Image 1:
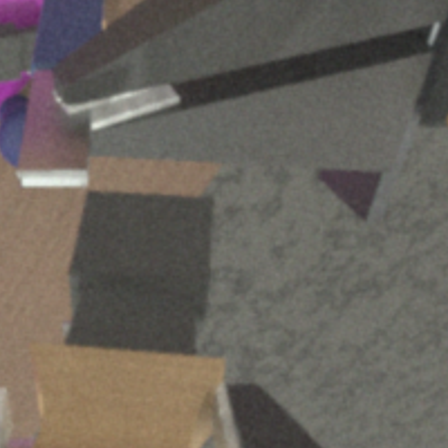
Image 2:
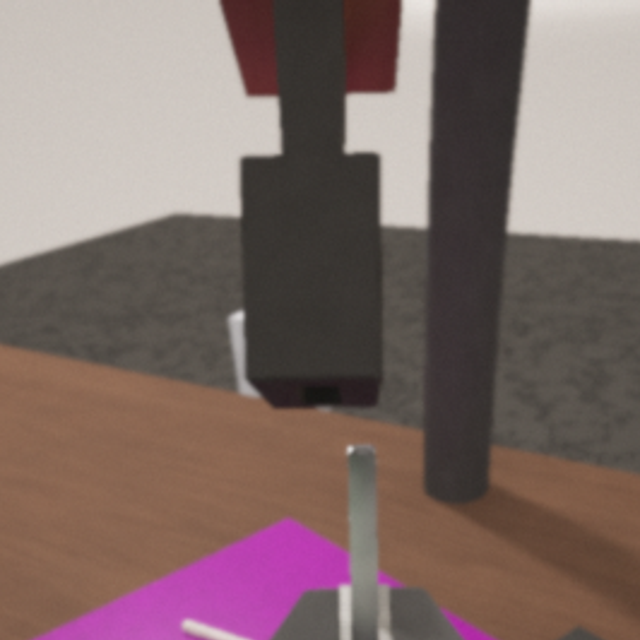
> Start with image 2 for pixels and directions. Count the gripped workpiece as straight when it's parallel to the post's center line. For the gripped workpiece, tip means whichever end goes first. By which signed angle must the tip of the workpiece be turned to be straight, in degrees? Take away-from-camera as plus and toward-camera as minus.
+5.4°
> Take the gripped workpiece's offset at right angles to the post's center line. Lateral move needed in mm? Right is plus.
4.9 mm
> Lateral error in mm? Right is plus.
-4.9 mm
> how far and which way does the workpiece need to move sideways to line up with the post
4.9 mm right
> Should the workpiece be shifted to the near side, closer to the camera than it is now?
No
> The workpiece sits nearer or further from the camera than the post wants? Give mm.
Nearer, 17.6 mm.
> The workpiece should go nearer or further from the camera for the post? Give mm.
Further, 17.6 mm.
